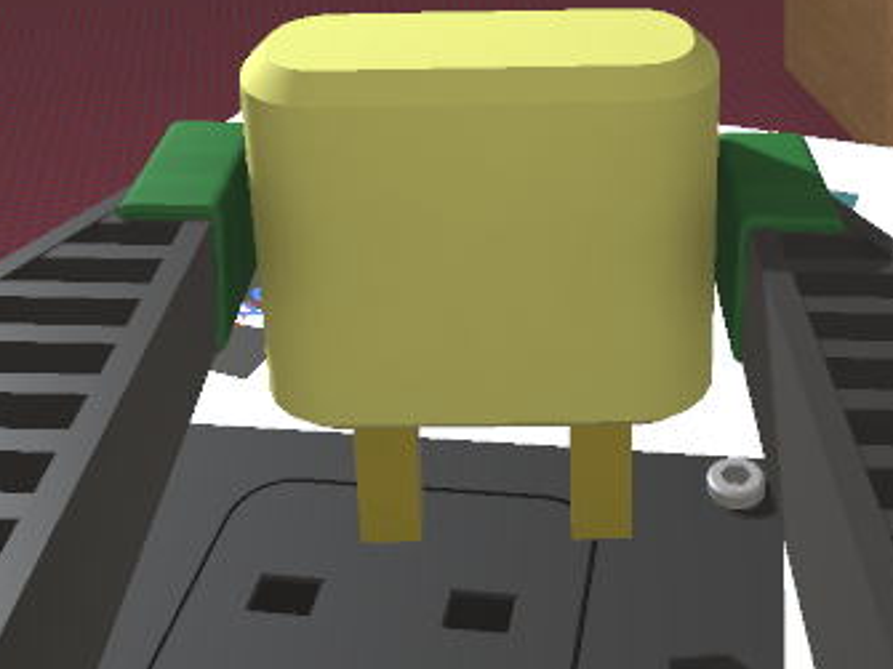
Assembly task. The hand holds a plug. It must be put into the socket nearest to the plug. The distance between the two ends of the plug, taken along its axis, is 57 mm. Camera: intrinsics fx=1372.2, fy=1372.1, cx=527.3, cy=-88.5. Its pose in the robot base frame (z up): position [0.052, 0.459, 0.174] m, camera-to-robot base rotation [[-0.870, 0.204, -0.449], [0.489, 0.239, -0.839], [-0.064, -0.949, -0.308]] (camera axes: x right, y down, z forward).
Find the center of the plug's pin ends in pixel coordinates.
(497, 529)
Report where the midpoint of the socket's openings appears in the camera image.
(381, 602)
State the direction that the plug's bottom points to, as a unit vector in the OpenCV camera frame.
[0.02, 0.95, 0.32]
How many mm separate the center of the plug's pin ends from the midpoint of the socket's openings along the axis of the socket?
9.7 mm
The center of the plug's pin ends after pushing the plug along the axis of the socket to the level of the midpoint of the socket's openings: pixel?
(503, 602)
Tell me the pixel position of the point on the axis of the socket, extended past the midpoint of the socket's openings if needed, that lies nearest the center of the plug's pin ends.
(373, 530)
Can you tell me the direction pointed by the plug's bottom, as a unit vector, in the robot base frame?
[0.03, -0.03, -1.00]
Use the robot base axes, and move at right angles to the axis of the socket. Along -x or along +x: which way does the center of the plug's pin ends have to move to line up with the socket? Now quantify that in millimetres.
11.2 mm +x
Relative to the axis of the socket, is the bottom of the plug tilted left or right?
Left
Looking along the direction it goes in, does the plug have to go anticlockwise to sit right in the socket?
No
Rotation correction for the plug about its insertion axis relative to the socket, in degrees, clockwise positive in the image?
+9
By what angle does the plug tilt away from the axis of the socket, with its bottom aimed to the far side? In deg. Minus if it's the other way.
1
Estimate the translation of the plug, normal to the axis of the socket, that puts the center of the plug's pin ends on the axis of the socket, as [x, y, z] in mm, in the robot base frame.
[11.2, -7.3, 0.0]
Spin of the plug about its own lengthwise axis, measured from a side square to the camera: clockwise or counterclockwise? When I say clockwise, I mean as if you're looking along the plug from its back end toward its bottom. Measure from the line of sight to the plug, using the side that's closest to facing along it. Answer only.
Clockwise
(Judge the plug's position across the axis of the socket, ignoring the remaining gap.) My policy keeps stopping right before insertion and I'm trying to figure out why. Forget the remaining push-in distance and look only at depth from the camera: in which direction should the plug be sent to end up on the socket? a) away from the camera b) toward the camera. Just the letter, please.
a
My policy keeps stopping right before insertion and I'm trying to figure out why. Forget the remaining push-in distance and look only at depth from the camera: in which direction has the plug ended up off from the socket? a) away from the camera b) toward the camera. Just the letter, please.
b
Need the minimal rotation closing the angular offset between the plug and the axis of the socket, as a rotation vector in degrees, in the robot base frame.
[2, 2, 0]
